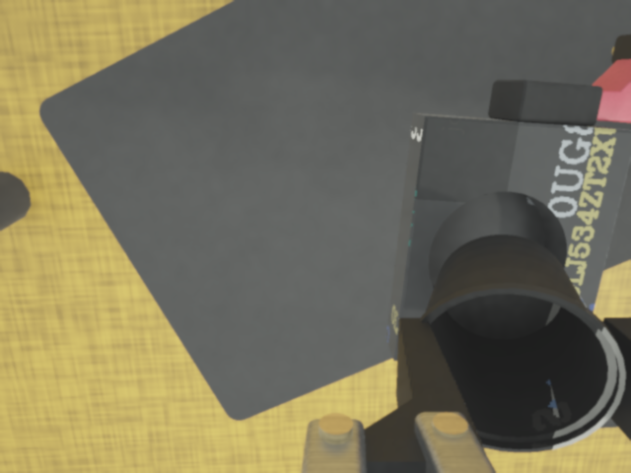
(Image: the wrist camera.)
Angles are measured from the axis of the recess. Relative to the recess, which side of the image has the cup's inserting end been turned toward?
Right
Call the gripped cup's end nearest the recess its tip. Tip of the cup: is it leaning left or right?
Right.
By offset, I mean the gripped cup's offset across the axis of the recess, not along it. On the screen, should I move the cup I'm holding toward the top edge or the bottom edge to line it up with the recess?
top
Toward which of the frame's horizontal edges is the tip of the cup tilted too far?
Toward the top edge
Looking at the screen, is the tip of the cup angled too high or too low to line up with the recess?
Too high
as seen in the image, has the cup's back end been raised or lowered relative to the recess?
it's been lowered.
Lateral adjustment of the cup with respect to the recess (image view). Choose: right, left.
Right
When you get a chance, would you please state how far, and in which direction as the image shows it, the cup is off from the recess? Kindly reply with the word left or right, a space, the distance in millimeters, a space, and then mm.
left 3.1 mm
